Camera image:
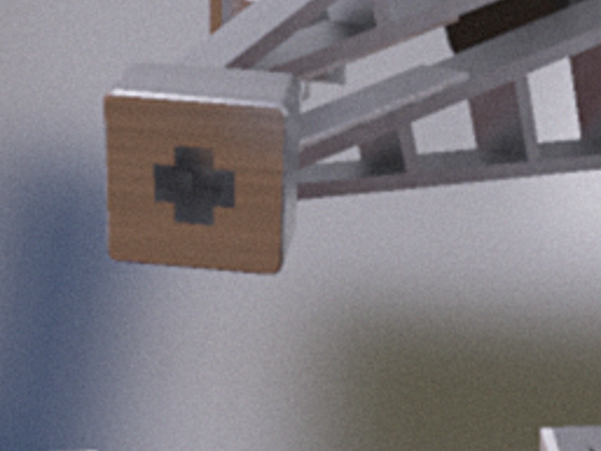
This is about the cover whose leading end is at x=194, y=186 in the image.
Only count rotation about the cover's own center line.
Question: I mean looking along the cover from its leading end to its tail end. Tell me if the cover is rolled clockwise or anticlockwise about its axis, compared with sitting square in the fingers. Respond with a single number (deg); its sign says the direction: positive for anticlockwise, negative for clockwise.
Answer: -15
